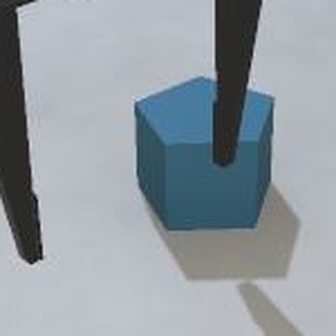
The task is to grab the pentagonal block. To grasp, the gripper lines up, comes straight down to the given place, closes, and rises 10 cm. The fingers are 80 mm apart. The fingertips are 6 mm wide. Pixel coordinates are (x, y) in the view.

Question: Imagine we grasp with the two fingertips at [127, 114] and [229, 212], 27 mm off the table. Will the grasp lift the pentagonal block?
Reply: Yes
